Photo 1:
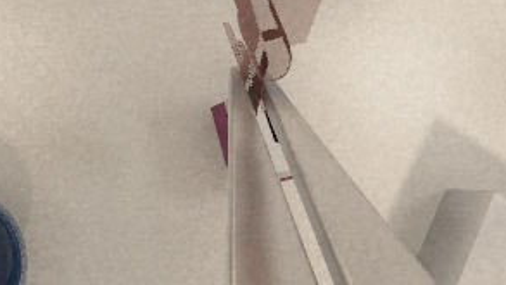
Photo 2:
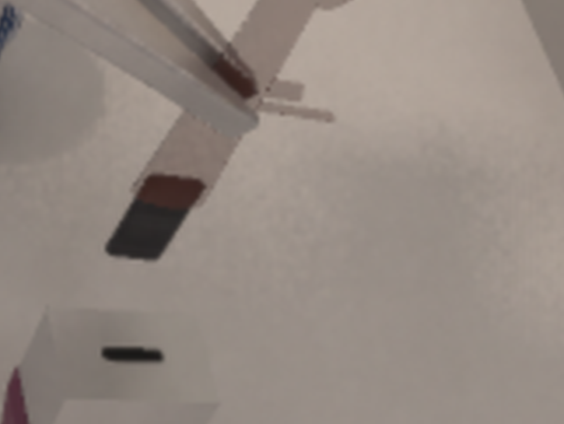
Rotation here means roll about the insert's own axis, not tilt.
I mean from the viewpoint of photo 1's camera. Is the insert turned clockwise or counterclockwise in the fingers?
counterclockwise
